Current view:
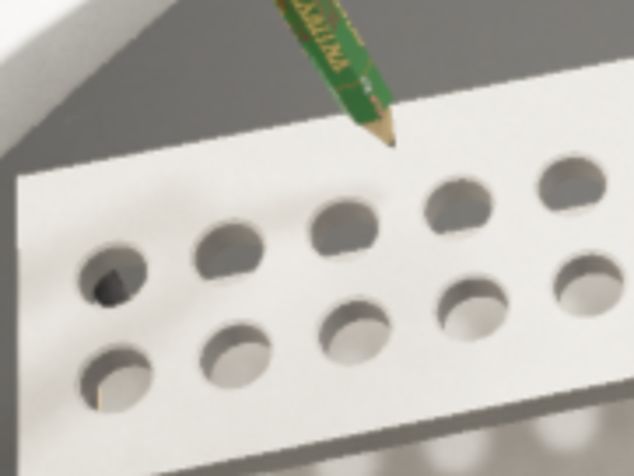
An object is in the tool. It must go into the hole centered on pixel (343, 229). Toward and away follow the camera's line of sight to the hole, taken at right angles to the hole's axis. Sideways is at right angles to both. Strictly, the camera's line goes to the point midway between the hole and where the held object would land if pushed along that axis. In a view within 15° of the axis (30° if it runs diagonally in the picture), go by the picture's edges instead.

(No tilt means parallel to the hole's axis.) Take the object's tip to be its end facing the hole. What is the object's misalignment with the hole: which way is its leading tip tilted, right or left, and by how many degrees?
Right, 7 degrees
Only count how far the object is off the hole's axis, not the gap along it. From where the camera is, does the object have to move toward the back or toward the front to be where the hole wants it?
front
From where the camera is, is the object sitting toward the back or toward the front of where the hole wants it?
back
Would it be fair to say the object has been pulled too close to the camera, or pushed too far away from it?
pushed
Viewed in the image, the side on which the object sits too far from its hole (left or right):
Right
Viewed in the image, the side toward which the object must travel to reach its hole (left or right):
Left
